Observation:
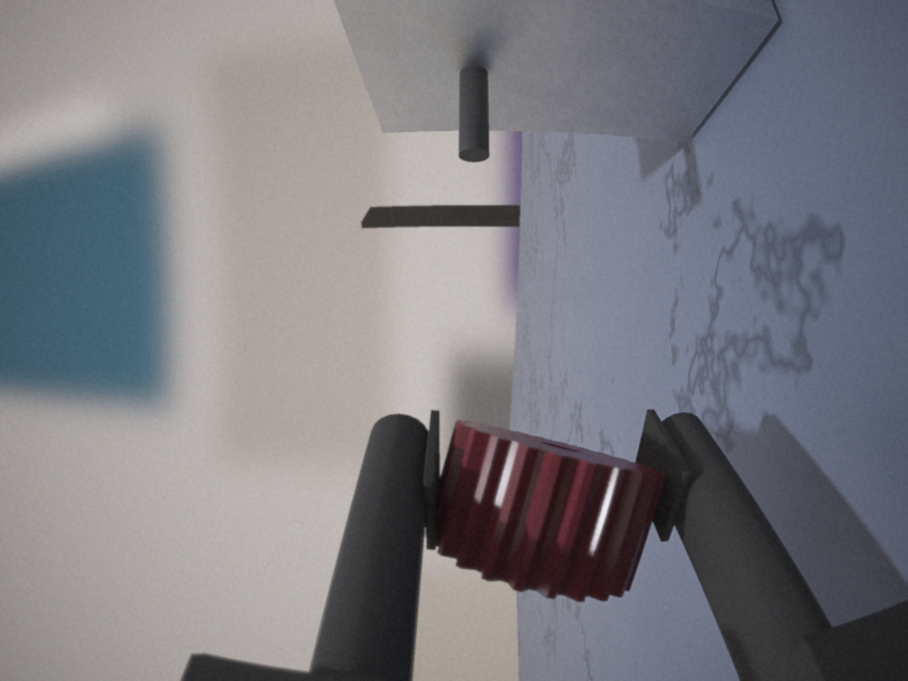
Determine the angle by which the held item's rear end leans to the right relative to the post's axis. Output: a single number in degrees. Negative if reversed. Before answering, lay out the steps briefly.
Leading end at [560, 447]
20 mm back along its center line: [532, 547]
If it were straight, that would be at [557, 549]
The difference has a component of 25.5 px to the left
At about 5.22 px/mm, that's 25.5 / 5.22 = 4.9 mm
Its rear end leans asin(4.9 / 20) = 14° that way, so its leading end points to the right
Final answer: -14

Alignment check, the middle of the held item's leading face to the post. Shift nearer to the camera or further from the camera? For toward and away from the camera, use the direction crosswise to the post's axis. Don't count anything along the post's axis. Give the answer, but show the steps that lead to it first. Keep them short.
Leading end at [560, 447], post at [474, 155]
Gap along the axis ≈ 67.2 mm
Pushed straight on, it lands at [551, 119]
Its miss has a component of 35.4 px nearer to the camera
Scale that way ≈ 2.07 px/mm
Offset = 35.4 / 2.07 = 17.1 mm
Final answer: Further

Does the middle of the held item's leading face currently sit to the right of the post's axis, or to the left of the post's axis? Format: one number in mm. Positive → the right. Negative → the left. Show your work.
Leading end at [560, 447], post at [474, 155]
Gap along the axis ≈ 67.2 mm
Pushed straight on, it lands at [551, 119]
Its miss has a component of 78.9 px to the right
Scale that way ≈ 4.39 px/mm
Offset = 78.9 / 4.39 = 18.0 mm
Final answer: +18.0

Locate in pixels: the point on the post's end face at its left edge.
[458, 156]

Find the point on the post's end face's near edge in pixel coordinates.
[472, 148]

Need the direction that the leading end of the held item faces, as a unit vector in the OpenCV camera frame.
[0.26, -0.96, 0.09]

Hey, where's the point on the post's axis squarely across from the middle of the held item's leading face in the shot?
[472, 438]
